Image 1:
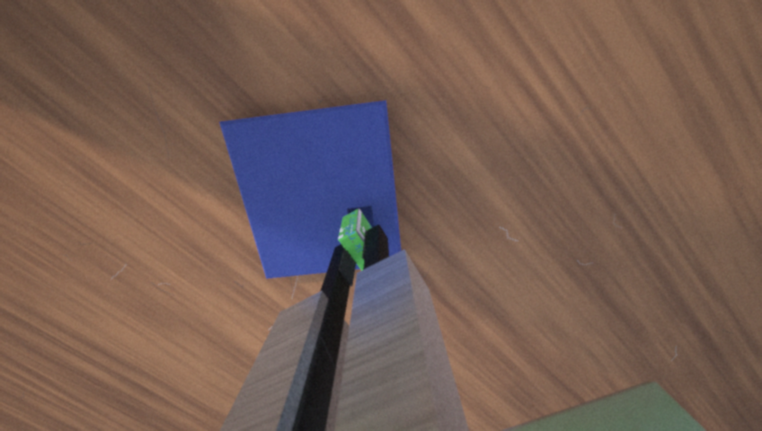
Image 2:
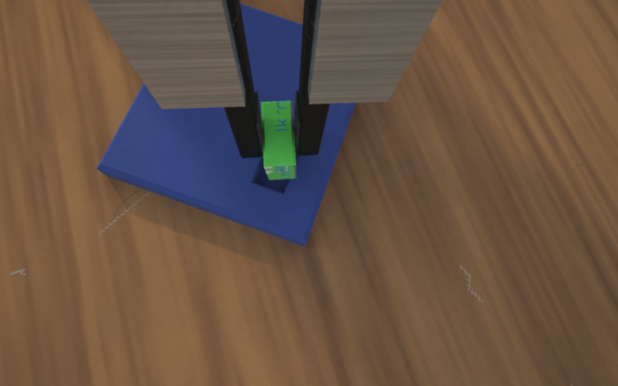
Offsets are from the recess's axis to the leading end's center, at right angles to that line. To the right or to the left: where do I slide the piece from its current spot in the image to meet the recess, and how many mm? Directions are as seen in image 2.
To the left, 0.8 mm

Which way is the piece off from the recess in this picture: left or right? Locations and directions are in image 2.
right

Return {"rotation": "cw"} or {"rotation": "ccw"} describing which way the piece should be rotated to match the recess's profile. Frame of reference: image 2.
{"rotation": "cw"}

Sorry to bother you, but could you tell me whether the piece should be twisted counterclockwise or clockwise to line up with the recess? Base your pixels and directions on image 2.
Clockwise

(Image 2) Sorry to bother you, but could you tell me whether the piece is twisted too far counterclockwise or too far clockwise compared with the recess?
Counterclockwise

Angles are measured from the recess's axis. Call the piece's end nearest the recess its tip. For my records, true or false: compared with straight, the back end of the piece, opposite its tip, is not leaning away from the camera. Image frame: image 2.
True

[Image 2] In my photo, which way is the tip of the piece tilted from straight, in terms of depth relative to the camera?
Away from the camera

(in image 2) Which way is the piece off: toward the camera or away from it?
Away from the camera, 1.7 mm.

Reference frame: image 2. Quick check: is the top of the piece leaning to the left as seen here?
Yes.

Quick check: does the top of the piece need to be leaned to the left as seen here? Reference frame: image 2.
No.
